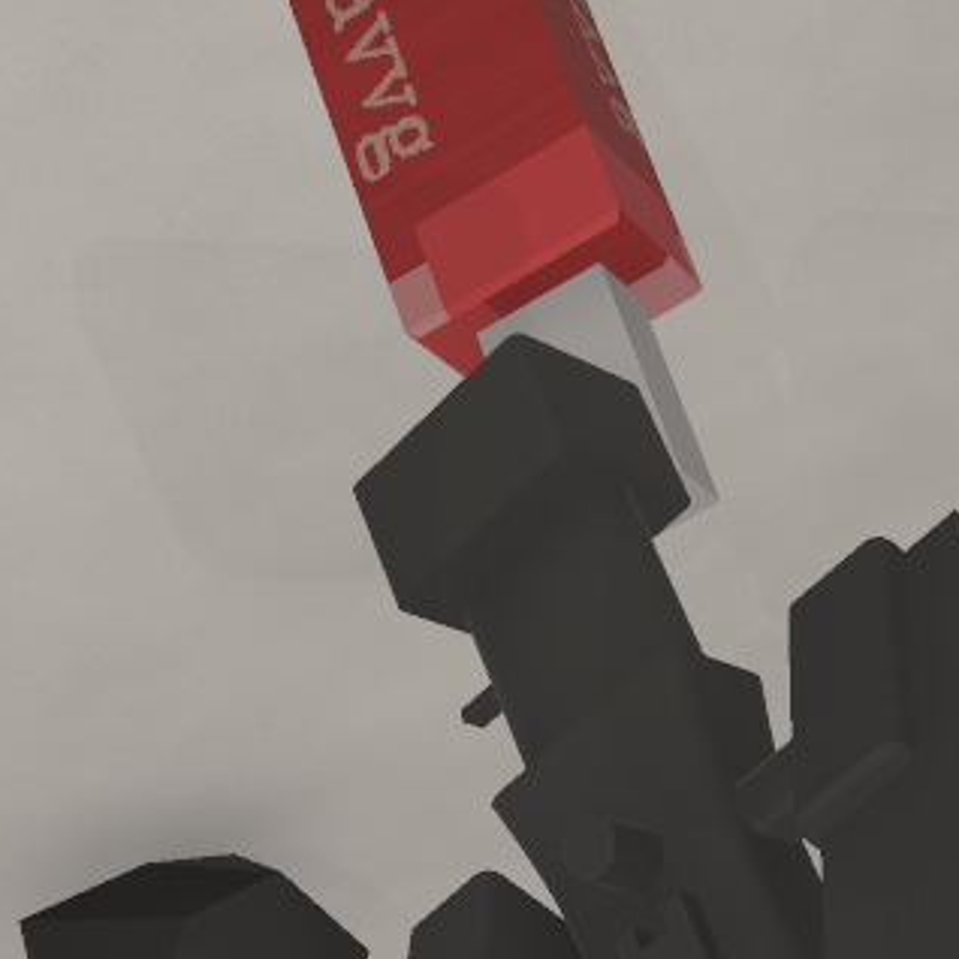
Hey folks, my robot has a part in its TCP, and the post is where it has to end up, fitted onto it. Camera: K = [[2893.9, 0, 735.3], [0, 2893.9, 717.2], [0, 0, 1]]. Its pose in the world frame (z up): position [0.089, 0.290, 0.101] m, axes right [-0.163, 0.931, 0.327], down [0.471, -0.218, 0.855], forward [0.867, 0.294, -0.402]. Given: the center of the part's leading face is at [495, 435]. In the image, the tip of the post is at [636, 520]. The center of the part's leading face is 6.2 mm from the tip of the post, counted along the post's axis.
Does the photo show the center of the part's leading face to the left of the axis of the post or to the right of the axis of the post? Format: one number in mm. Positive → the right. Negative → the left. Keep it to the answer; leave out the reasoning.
-7

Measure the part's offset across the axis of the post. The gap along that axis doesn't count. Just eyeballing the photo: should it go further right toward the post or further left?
It should go further right.

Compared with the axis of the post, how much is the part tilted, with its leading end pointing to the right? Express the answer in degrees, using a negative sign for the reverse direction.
-3

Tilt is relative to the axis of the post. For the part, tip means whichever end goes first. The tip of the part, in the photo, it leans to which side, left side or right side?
left

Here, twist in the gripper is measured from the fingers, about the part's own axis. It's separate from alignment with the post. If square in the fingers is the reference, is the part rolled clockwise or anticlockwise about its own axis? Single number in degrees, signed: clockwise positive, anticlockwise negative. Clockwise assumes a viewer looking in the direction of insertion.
0

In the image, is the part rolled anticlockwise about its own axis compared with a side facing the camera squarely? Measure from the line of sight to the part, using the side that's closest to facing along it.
yes

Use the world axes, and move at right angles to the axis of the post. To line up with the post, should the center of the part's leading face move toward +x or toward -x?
+x

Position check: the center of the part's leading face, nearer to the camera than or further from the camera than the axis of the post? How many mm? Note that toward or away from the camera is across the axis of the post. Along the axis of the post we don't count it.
28 mm nearer

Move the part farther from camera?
Yes

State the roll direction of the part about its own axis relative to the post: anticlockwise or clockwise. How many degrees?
14° anticlockwise

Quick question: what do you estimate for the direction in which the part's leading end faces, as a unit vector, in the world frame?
[0.13, -0.01, -0.99]

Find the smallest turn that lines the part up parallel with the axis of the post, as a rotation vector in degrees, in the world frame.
[1, 8, 0]

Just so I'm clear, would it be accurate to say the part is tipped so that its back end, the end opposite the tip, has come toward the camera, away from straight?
Yes

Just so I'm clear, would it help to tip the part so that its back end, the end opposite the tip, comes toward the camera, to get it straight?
No

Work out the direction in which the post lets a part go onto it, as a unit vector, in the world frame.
[0.00, 0.00, -1.00]
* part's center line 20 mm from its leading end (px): [606, 695]
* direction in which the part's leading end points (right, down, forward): [-0.36, -0.78, 0.51]
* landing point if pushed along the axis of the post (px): [465, 353]
